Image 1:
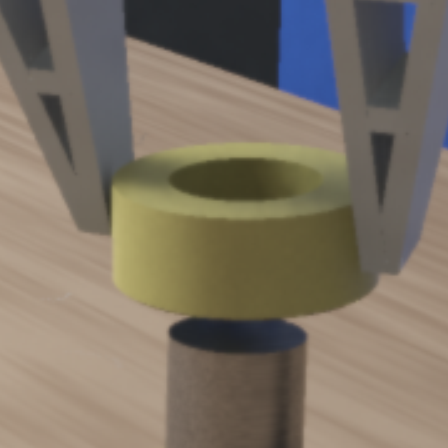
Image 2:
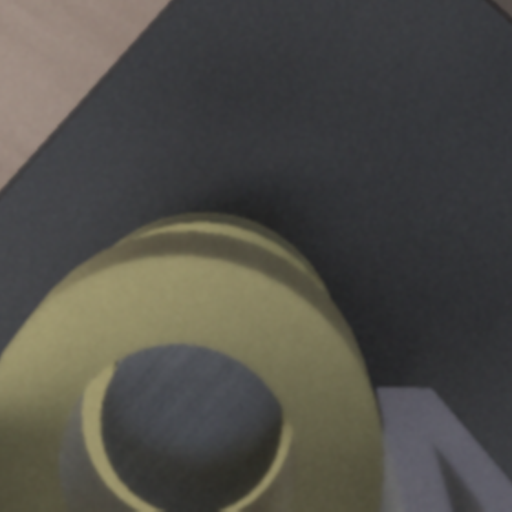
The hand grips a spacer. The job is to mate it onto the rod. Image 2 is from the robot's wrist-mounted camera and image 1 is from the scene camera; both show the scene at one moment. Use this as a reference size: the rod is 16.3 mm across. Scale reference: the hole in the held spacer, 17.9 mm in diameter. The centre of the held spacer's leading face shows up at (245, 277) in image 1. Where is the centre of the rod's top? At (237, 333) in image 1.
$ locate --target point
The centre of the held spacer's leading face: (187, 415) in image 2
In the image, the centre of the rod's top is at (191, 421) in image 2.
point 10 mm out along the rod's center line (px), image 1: (240, 250)
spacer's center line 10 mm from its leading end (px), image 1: (245, 195)
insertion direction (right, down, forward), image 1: [0.01, 0.96, 0.27]
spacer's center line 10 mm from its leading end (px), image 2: (179, 454)
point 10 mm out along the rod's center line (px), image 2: (186, 452)
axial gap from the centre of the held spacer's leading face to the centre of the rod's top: 0.0062 m
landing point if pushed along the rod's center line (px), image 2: (191, 397)
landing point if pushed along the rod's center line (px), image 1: (243, 328)

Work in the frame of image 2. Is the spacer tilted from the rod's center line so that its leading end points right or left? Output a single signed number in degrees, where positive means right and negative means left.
1

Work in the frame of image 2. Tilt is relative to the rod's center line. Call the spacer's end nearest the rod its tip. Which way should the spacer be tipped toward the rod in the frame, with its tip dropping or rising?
dropping

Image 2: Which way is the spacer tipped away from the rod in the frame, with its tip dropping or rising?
rising

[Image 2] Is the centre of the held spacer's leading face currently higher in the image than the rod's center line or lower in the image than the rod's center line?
higher

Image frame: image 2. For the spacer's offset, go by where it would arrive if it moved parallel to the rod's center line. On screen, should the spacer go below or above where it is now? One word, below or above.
below

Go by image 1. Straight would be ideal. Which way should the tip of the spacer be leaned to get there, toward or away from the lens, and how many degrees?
Toward the lens, 2°

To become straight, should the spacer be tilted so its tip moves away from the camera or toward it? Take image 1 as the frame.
It should be tilted so its tip moves toward the camera.

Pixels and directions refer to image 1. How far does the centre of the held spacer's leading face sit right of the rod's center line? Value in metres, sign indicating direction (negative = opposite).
0.0007

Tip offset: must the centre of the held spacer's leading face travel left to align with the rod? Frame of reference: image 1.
yes
